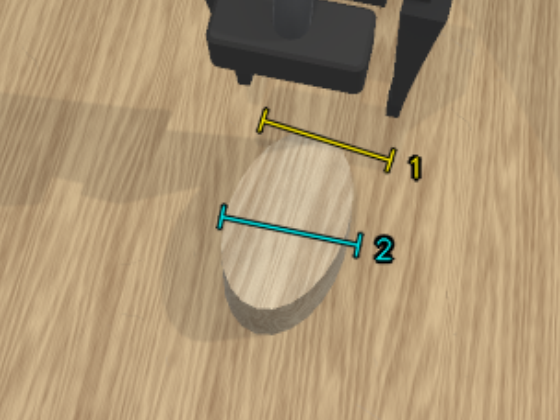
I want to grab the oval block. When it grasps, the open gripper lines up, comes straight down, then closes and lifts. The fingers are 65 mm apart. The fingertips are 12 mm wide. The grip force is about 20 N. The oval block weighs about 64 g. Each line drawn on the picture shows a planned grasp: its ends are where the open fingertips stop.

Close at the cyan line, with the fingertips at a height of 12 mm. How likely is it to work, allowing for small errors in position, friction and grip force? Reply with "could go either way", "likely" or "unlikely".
likely
